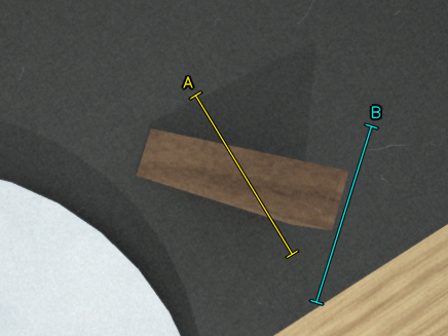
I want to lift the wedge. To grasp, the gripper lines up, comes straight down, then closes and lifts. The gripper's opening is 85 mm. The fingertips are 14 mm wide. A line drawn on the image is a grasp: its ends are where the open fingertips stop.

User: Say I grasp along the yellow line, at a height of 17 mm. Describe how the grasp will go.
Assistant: It slips out as the fingers close.
